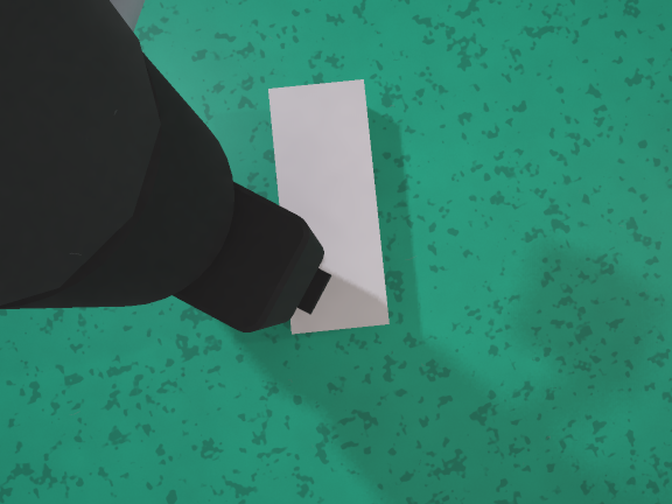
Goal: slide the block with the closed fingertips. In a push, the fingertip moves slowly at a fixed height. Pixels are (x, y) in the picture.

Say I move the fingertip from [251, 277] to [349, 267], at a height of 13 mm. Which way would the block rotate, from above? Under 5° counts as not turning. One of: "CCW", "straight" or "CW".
CCW
